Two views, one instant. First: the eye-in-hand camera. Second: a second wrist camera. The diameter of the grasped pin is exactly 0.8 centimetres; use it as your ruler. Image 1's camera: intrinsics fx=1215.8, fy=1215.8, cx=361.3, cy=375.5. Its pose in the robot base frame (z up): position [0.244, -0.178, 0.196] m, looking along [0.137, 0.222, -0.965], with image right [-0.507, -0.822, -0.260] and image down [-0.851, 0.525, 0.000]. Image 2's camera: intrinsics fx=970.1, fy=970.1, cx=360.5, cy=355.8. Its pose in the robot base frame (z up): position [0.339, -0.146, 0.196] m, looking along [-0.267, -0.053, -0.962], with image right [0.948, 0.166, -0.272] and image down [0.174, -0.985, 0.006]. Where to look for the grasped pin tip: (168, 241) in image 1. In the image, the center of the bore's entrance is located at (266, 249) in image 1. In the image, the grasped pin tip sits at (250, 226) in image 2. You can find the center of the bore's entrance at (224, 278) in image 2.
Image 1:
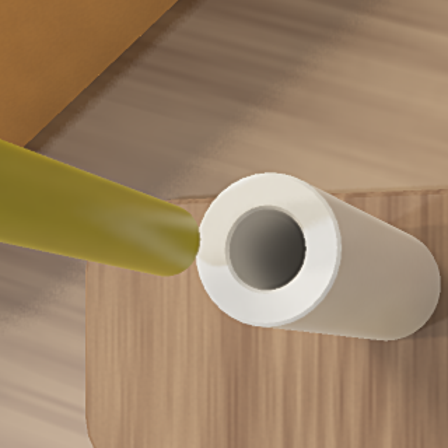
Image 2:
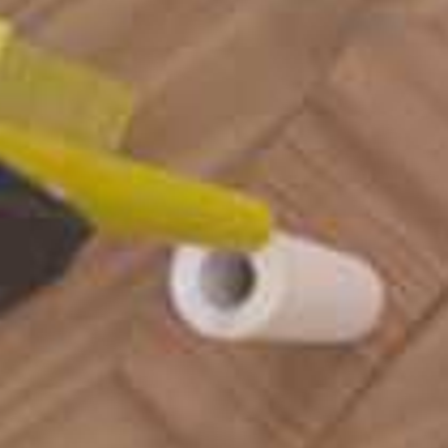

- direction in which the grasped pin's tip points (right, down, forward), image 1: [0.22, 0.00, 0.98]
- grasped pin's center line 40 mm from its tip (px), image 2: (82, 190)
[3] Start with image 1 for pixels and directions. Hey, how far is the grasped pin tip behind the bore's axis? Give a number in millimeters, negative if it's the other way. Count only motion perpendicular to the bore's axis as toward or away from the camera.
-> 9.0
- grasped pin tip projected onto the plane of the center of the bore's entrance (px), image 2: (267, 231)
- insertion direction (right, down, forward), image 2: [0.27, -0.01, 0.96]
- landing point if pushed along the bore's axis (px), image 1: (191, 246)
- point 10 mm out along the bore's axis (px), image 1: (234, 240)
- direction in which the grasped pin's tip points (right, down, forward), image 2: [0.30, -0.04, 0.95]
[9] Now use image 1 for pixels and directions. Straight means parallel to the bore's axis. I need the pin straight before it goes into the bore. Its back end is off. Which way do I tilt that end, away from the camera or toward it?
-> Away from the camera.
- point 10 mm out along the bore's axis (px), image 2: (194, 272)
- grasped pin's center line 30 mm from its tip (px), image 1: (40, 203)
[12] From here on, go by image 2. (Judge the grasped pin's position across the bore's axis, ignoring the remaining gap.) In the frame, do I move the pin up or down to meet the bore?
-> down
